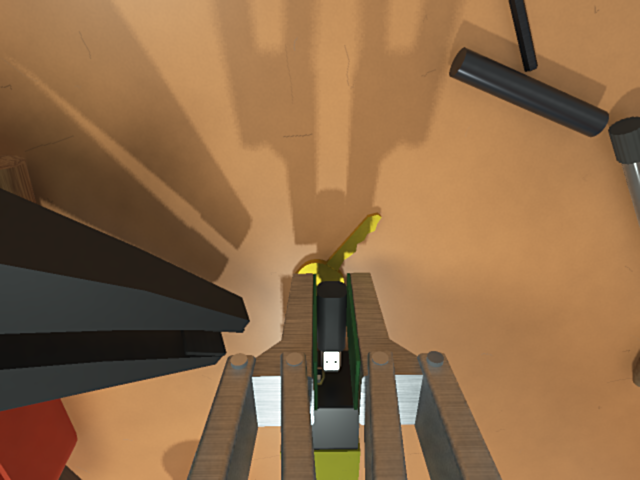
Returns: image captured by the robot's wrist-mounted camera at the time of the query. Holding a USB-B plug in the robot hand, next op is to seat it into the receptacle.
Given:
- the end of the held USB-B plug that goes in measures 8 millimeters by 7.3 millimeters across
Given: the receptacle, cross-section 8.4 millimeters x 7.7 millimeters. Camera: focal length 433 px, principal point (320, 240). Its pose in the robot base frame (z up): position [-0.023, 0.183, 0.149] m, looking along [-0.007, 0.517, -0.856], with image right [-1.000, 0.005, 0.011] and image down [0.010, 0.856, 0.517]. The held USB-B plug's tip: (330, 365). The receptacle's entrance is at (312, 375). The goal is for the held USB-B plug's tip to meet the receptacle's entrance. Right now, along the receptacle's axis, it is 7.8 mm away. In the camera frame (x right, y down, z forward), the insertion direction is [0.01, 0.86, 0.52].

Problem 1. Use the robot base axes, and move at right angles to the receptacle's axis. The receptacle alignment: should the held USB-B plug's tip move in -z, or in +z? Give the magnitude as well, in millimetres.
-z, 1.3 mm

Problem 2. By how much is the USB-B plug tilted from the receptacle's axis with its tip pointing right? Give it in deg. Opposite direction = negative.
0

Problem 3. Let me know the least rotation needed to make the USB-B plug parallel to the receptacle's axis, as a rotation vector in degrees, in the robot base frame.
[0, 0, 0]

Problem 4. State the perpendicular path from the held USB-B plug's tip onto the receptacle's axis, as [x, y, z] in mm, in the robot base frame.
[7.6, 0.0, -1.3]

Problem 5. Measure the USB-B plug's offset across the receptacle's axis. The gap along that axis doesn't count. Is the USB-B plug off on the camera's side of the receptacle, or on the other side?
the camera's side

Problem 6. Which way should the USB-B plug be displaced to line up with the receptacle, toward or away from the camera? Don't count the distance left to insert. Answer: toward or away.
away

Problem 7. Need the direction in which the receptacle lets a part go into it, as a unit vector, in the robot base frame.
[0.00, 1.00, 0.00]

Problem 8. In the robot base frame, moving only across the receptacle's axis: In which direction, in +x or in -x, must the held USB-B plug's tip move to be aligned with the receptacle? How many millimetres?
+x, 7.6 mm

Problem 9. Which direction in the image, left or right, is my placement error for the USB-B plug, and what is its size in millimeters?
Right, 7.6 mm
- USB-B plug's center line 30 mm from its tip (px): (331, 308)
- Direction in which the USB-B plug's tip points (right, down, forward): [0.01, 0.86, 0.52]
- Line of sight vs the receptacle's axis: 41°
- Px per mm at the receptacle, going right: 2.4
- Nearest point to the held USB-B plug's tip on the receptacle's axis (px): (312, 362)
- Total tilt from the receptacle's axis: 0°
